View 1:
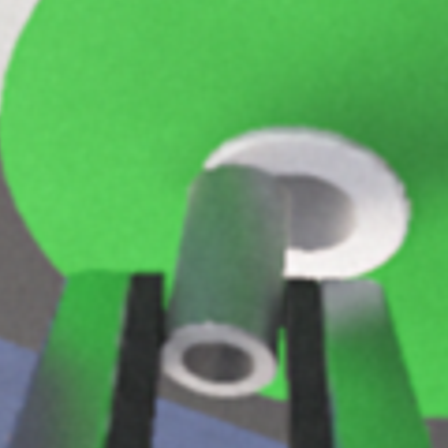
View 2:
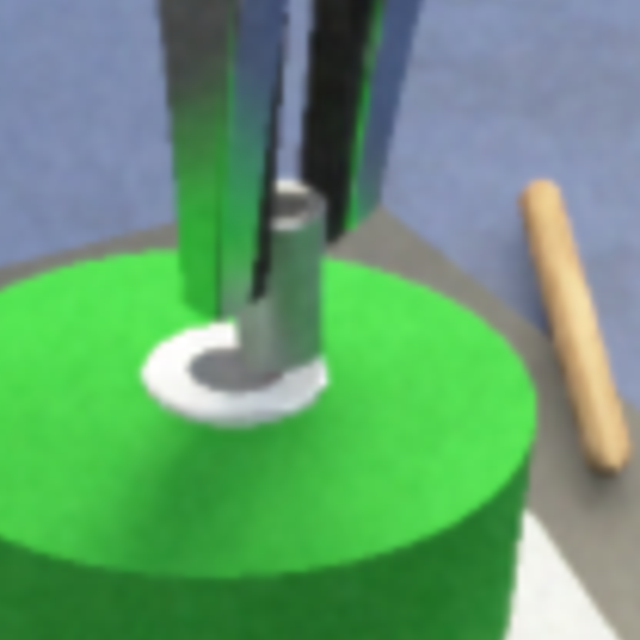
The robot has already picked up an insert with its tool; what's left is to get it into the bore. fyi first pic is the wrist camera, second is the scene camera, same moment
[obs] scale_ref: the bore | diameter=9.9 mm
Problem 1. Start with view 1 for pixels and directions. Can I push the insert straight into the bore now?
Not yet. Tilt the insert's back end 4° left, pivoting on its tip. Move the insert 0.005 m right and 0.001 m to the far side. Then guide it straight in.

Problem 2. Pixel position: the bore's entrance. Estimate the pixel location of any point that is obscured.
x=300, y=214

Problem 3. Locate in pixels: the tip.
x=239, y=199

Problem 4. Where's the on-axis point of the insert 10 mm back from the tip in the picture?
x=226, y=298

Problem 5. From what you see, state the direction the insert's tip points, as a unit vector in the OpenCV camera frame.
[0.11, -0.62, 0.78]

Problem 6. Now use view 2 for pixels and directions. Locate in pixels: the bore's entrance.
x=235, y=368

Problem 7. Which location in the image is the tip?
x=279, y=349

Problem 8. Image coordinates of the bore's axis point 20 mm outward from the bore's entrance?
x=243, y=176

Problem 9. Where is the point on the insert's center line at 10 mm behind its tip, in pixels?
x=279, y=257

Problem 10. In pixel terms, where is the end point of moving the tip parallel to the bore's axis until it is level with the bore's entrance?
x=279, y=353

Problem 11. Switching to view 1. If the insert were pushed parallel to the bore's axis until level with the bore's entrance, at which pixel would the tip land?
x=240, y=195
